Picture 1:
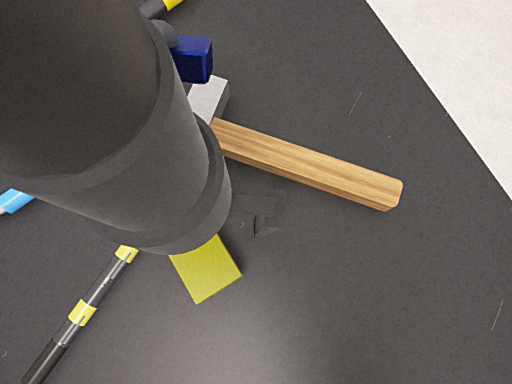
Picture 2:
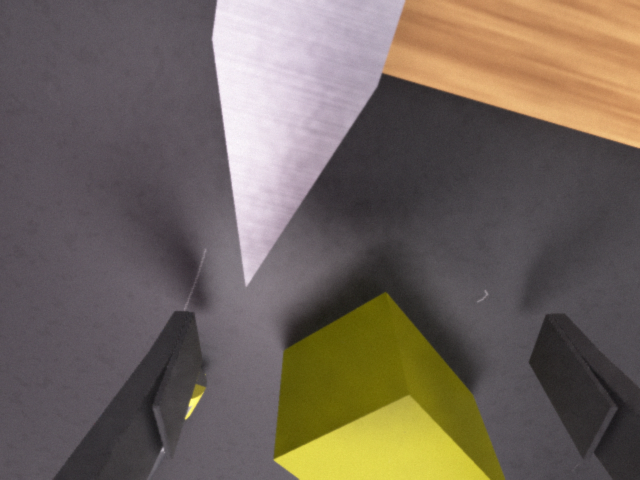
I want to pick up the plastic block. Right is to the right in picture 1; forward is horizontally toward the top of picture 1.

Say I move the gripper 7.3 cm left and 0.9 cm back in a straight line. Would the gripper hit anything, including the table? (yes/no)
yes
